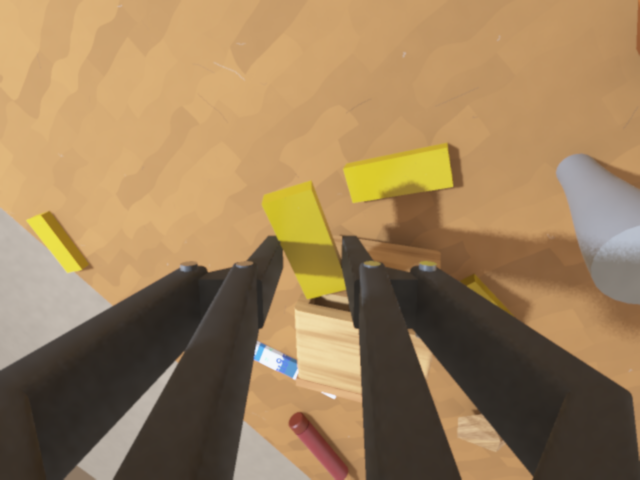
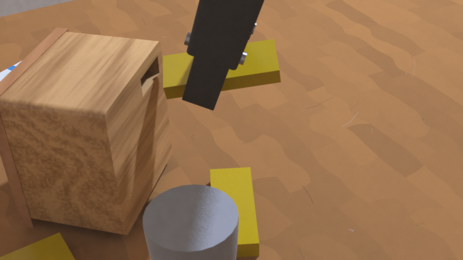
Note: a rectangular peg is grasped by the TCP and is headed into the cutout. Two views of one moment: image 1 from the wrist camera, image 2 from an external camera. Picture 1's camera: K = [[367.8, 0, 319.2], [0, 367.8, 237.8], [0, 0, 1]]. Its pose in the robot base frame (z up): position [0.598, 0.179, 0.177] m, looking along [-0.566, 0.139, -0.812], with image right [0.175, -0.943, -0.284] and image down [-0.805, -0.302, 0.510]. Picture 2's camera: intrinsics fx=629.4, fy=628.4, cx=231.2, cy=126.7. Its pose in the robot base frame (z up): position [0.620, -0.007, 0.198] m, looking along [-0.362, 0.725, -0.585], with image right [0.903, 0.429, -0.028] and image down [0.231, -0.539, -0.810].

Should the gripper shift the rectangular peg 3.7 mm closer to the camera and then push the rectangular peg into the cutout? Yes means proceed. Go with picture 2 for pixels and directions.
No. Tilt the rectangular peg's tail end 15.2° down in the image and 10.4° closer to the camera, pivoting on its leading end. Roll it 16.5° clockwise, as seen from its tail end. Then make that move, and push it straight in.
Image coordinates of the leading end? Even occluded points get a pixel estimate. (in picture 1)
(327, 288)
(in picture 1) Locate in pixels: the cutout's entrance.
(333, 301)
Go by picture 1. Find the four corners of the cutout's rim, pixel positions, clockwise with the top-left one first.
(314, 291), (358, 299), (354, 312), (308, 303)
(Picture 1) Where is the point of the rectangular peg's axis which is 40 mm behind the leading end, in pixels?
(295, 213)
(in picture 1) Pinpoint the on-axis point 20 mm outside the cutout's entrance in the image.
(334, 264)
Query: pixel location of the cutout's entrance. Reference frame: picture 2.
(150, 76)
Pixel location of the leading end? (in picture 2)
(164, 77)
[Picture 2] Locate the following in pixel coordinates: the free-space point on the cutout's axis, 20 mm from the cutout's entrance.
(194, 81)
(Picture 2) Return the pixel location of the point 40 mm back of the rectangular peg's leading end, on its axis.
(255, 63)
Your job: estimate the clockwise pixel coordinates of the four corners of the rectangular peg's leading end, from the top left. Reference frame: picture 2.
(162, 55), (166, 67), (167, 99), (163, 87)
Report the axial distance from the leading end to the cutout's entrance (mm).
5.3 mm
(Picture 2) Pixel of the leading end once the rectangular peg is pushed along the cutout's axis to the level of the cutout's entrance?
(153, 76)
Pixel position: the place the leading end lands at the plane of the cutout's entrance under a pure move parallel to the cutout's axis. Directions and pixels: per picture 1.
(327, 297)
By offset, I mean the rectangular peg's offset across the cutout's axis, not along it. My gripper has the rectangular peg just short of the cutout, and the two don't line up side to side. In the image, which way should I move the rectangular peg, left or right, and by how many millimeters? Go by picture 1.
Right, 2.6 mm
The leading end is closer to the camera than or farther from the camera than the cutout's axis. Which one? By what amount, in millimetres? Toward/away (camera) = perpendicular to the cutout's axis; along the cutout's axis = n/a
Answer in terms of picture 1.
Farther, 2.6 mm
